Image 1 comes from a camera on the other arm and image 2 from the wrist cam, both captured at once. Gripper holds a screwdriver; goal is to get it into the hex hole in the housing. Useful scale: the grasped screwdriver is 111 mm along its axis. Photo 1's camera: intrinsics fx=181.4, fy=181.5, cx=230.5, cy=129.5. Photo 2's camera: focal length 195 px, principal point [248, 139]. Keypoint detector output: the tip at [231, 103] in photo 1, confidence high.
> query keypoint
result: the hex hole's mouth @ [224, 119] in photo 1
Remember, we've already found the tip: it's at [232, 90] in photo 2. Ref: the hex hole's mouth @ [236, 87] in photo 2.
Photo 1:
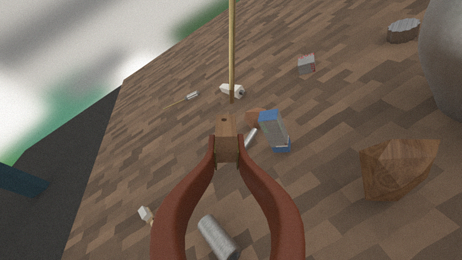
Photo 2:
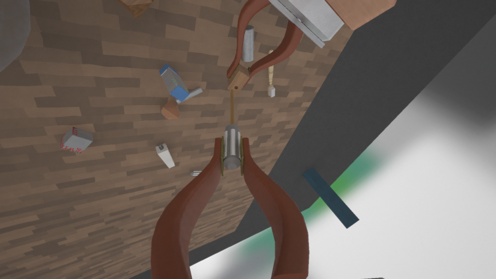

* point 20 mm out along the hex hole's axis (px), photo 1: [223, 93]
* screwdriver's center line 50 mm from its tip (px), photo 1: [232, 12]
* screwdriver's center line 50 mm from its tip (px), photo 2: [232, 115]
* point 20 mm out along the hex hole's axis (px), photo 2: [236, 95]
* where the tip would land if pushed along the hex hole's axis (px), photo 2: [232, 85]
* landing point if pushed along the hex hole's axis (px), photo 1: [231, 119]

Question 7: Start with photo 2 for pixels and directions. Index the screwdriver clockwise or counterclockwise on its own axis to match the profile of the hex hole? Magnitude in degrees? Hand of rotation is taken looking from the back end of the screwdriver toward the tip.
Hard to tell from this view: probably between 34.0° clockwise and 32.0° counterclockwise. A closer look or another angle would help.

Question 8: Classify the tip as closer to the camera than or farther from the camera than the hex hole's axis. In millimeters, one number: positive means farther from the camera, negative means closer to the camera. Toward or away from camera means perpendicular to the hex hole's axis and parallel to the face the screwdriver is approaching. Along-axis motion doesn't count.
-2.5
